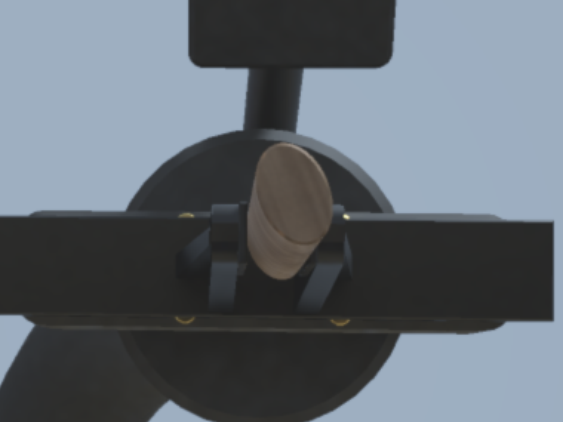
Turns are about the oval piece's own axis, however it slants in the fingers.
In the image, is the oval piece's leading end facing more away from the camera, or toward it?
Toward
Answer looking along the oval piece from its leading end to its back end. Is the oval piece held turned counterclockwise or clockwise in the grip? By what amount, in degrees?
Counterclockwise, 22 degrees
